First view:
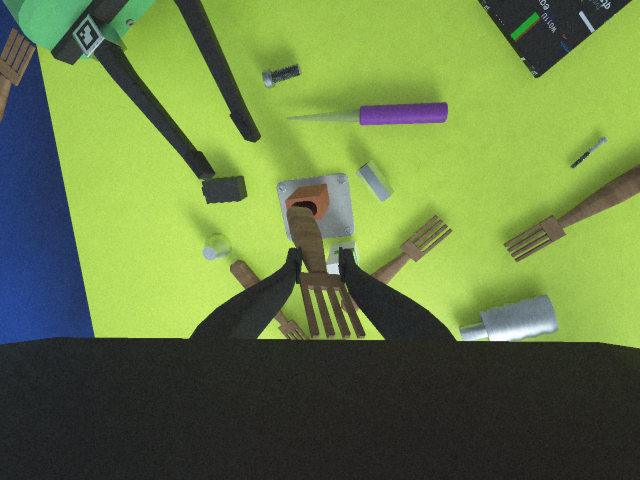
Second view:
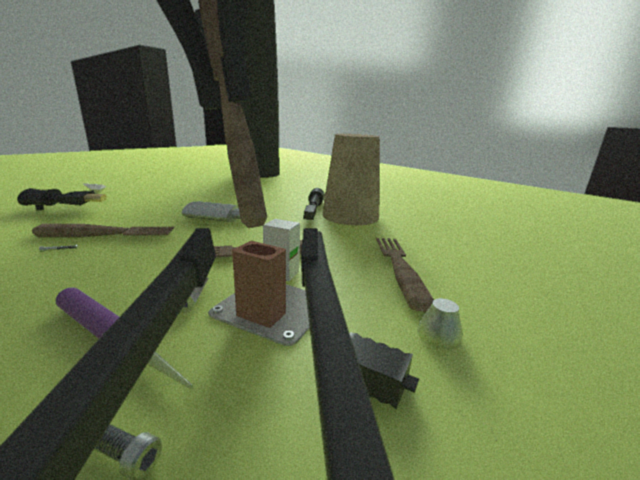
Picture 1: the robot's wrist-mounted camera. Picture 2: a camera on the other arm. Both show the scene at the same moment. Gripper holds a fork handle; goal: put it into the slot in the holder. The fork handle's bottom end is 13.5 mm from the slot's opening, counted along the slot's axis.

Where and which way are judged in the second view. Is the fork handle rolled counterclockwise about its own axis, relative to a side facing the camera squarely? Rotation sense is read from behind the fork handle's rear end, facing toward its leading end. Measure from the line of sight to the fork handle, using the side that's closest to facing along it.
Yes
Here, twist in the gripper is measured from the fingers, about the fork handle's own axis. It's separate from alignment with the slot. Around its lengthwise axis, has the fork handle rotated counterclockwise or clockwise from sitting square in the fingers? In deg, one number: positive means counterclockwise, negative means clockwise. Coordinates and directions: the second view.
-9.2
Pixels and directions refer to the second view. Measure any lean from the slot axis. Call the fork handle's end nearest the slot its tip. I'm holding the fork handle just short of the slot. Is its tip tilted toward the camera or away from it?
Toward the camera.
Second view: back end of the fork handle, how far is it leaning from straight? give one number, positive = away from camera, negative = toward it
+17.2°
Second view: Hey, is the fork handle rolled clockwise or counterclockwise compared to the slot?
Clockwise
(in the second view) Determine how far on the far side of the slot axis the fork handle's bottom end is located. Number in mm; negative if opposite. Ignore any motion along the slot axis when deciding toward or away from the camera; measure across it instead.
-2.1
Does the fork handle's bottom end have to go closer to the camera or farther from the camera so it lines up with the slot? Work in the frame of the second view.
Farther
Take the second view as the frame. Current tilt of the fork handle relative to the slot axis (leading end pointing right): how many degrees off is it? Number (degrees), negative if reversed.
9.7
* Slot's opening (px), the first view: (303, 209)
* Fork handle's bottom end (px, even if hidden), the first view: (298, 211)
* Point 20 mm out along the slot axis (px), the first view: (297, 218)
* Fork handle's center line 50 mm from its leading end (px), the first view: (310, 247)
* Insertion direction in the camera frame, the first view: [0.16, -0.37, 0.92]
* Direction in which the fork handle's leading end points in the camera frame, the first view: [-0.18, -0.44, 0.88]
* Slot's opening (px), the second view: (259, 249)
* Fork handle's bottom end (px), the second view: (255, 227)
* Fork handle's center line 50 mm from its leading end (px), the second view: (235, 127)
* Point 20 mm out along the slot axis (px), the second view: (258, 213)
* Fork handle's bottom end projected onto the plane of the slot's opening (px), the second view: (256, 251)
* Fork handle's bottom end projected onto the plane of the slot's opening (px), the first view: (302, 206)
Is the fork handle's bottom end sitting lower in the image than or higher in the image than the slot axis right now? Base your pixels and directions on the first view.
Higher
